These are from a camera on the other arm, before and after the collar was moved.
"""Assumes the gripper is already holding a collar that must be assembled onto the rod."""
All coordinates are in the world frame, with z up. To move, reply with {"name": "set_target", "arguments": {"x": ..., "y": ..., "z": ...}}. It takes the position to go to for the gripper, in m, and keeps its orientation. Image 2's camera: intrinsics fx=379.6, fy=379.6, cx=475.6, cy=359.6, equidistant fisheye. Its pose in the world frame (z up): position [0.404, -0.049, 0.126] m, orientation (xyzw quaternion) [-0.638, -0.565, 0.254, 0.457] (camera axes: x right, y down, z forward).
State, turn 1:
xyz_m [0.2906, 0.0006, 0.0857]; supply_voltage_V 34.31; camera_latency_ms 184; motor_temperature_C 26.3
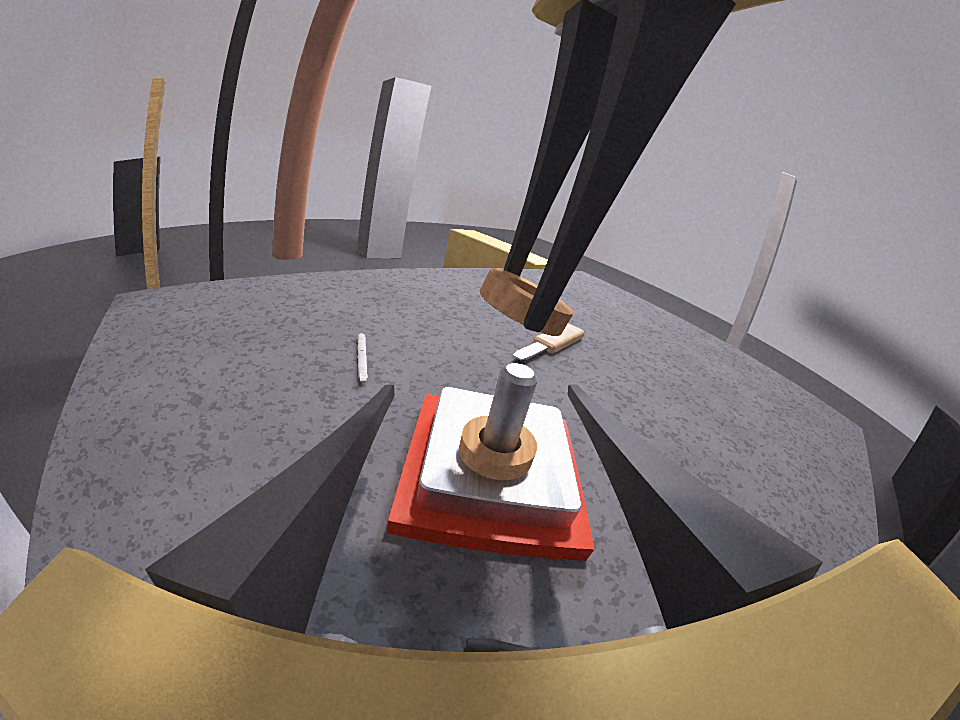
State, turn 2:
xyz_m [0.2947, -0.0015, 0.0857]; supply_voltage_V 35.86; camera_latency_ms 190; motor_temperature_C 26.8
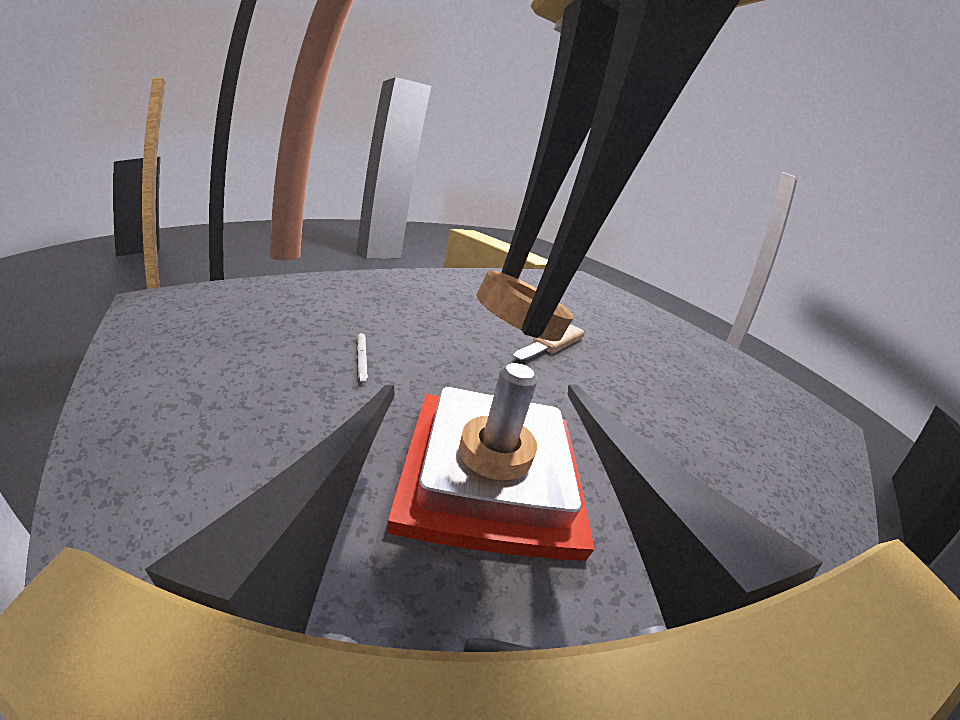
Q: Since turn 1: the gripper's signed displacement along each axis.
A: [0.0041, -0.0021, 0.0000]
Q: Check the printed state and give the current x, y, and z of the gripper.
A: [0.2947, -0.0015, 0.0857]
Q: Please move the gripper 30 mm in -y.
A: {"name": "set_target", "arguments": {"x": 0.2947, "y": -0.0315, "z": 0.0857}}
